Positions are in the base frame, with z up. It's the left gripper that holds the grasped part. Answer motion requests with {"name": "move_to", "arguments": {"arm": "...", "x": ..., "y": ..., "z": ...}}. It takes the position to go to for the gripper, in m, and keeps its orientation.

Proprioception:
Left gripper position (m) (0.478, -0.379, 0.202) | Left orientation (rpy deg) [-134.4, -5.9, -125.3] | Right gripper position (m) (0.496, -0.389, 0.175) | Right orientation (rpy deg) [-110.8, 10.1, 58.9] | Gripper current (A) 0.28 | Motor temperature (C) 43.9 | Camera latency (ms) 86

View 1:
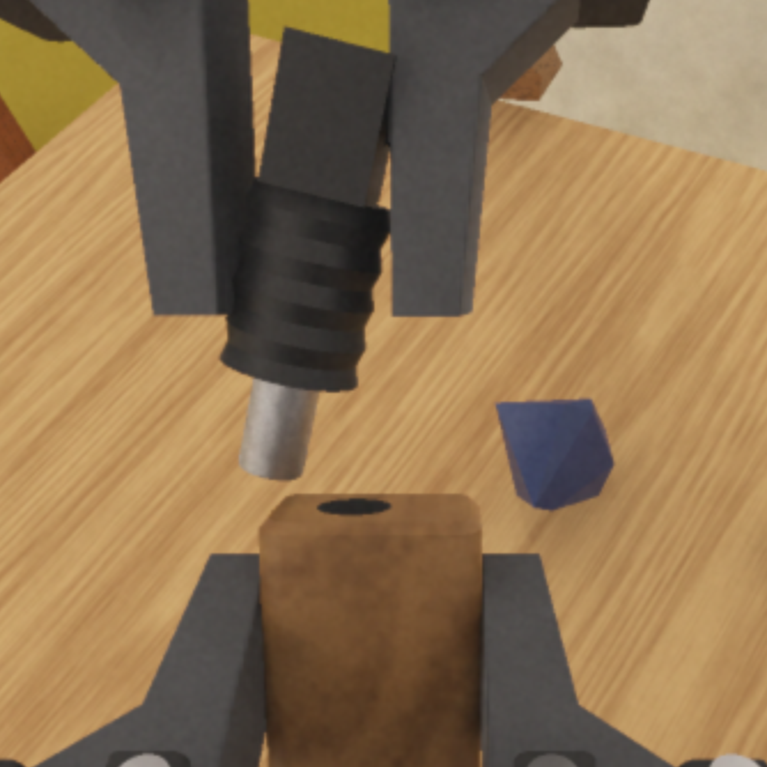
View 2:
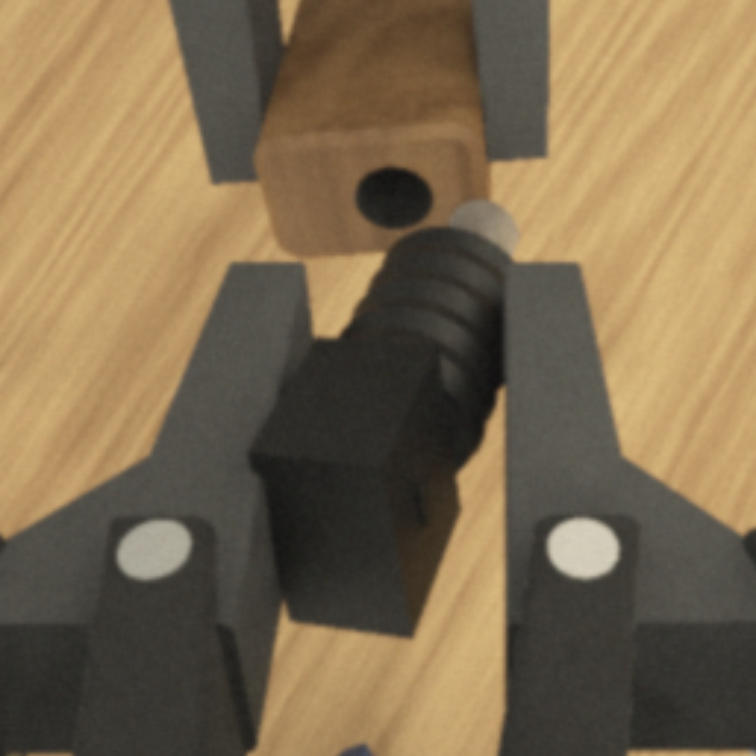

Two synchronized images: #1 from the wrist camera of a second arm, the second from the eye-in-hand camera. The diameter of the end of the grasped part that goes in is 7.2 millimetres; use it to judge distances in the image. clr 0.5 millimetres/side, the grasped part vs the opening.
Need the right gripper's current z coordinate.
0.175
